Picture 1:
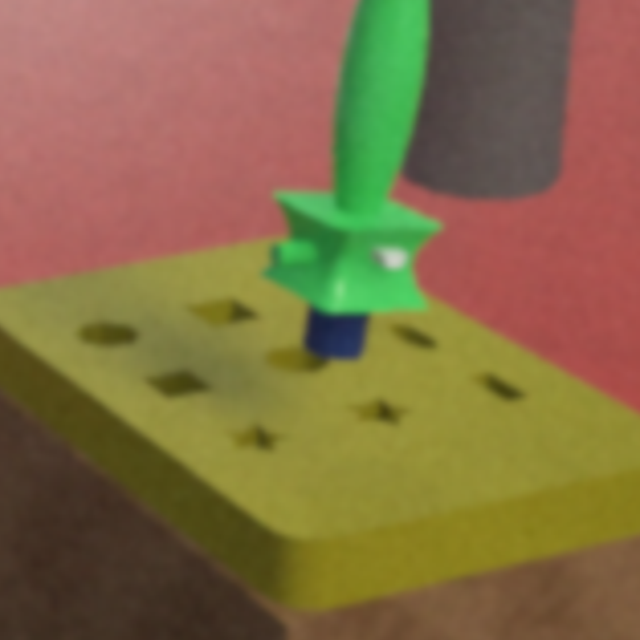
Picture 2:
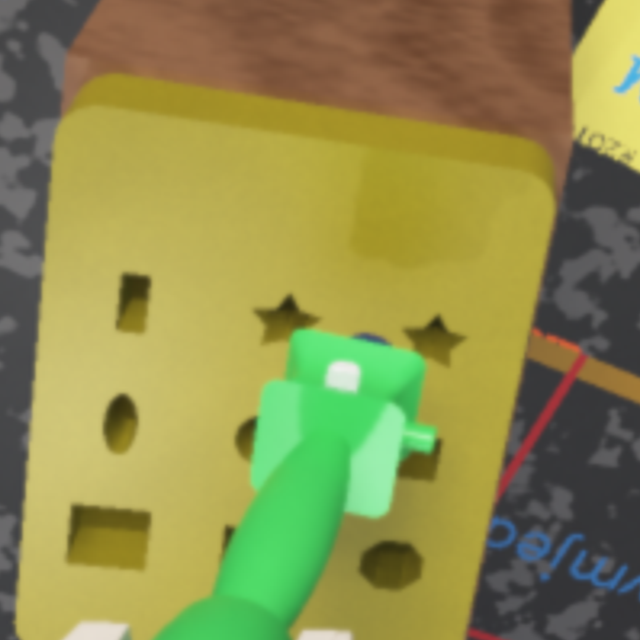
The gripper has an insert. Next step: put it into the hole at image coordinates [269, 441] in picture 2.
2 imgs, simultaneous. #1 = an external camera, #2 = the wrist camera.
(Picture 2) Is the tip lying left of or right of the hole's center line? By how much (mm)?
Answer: 9.3 mm right
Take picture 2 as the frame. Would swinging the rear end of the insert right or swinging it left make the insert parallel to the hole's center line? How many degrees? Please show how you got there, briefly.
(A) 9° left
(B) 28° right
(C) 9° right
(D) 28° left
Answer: Tip at [368, 358]
30 mm back along its center line: [291, 526]
If it were straight, that would be at [340, 526]
The difference has a component of 48.1 px left
At about 10.41 px/mm, that's 48.1 / 10.41 = 4.6 mm
Its rear end leans asin(4.6 / 30) = 9° that way, so its tip points right
Answer: C
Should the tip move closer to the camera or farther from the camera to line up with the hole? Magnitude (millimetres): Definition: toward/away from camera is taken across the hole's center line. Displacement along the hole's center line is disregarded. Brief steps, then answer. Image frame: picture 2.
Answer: Picture 2: tip at [368, 358], hole at [269, 441]
Picture 1: tip at [332, 350], hole at [297, 359]
Let g be the gap along the axis, d the offset away from picture 2's camera, and s the offset to the right in picture 2
s ≈ 9.3 mm
In picture 2 it looks -11.0 mm out along the axis: 0.6 g + 0.8 d - 0.03 s = -11.0
In picture 1 it looks 1.3 mm out along the axis: 0.92 g + 0.34 d - 0.21 s = 1.3
Solving: g = 11.7 mm, d = -22.2 mm
Answer: 22.2 mm farther
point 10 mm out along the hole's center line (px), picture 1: [300, 287]
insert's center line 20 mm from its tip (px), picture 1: [360, 188]
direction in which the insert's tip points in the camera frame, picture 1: [-0.10, 0.96, 0.25]
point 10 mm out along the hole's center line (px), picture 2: [256, 491]
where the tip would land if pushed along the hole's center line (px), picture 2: [377, 304]
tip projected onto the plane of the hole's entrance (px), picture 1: [327, 441]
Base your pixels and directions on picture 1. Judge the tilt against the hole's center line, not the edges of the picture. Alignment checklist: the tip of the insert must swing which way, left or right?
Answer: right
